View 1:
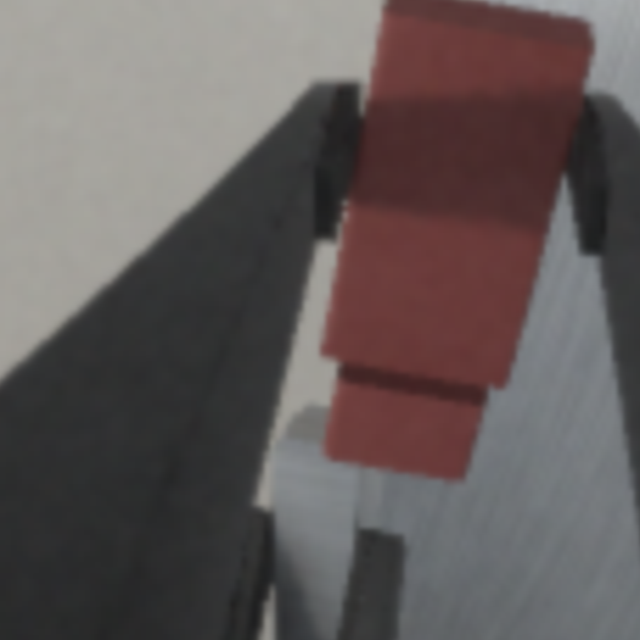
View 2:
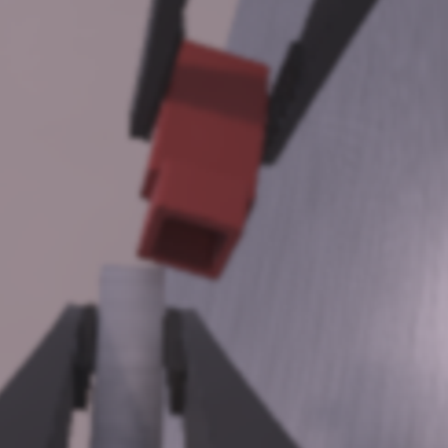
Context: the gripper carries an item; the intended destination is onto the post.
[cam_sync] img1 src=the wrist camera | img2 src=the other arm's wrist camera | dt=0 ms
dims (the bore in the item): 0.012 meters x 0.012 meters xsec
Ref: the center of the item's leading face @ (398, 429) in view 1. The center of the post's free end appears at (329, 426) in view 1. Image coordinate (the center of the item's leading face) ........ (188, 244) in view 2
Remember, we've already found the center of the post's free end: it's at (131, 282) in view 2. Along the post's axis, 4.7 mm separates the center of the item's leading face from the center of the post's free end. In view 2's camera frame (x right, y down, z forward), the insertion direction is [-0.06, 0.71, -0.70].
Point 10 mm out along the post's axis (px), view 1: (331, 356)
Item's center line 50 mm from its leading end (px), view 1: (484, 40)
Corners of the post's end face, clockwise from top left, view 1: (304, 401), (378, 414), (356, 452), (279, 438)
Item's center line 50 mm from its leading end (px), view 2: (219, 73)
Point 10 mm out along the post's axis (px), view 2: (132, 243)
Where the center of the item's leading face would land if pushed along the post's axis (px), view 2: (189, 263)
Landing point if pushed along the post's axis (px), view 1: (396, 462)
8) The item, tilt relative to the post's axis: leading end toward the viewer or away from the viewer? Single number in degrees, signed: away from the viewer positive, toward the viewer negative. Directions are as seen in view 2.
3.7
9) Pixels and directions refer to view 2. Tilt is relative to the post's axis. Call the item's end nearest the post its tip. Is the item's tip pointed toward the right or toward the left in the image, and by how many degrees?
Toward the left, 9.3°
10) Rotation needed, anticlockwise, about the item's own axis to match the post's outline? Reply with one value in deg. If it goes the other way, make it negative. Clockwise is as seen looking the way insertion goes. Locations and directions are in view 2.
-11.8
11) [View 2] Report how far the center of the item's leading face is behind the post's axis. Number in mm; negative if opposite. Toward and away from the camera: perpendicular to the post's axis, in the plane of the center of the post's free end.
-4.9
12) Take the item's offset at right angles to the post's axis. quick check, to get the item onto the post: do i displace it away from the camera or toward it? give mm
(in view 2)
away from the camera, 4.9 mm
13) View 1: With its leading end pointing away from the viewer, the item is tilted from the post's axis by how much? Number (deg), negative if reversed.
6.5
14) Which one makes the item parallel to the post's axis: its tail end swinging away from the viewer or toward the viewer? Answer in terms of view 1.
Away
